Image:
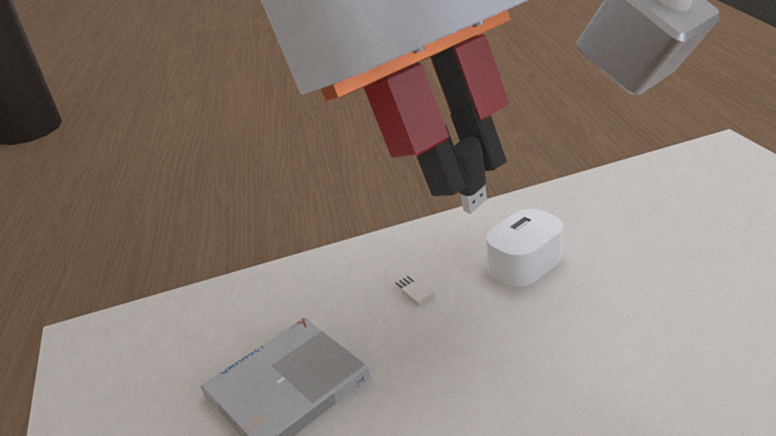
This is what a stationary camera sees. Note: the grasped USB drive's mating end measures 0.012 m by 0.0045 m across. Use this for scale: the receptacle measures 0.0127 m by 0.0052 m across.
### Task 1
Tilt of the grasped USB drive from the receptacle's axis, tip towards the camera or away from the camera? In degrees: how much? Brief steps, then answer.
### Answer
If it were straight, the grasped USB drive would be seen about 56° from end-on
It's seen about 46° from end-on
Its rear end leans 56 - 46 = 10° towards the camera, so its tip points away from the camera
Answer: away, 10°
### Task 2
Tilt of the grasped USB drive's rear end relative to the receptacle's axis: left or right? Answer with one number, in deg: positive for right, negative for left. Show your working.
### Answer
Tip at x=475, y=205
30 mm back along its center line: x=467, y=156
If it were straight, that would be at x=472, y=148
The difference has a component of 5.5 px left
At about 2.31 px/mm, that's 5.5 / 2.31 = 2.4 mm
Its rear end leans asin(2.4 / 30) = 5° that way, so its tip points right
Answer: -5
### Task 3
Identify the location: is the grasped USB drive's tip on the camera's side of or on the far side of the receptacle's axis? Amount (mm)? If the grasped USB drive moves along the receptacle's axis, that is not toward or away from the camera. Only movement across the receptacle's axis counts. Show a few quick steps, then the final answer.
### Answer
Tip at x=475, y=205, receptacle at x=520, y=223
Gap along the axis ≈ 36.1 mm
Pushed straight in, it lands at x=478, y=265
Its miss has a component of 41.8 px towards the camera
Scale that way ≈ 1.17 px/mm
Offset = 41.8 / 1.17 = 35.7 mm
Answer: camera's side, 35.7 mm
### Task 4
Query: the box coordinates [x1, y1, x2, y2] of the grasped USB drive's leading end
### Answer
[463, 195, 487, 214]
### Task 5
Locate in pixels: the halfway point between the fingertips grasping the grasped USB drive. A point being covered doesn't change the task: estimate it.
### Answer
x=470, y=179
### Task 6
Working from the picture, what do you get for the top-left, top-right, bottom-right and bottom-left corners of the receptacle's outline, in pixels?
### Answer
x=509, y=226, x=524, y=216, x=532, y=219, x=517, y=230
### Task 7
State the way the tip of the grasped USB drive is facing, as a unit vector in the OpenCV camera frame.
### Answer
[0.21, 0.69, 0.69]
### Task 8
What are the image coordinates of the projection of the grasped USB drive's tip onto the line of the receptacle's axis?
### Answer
x=520, y=164
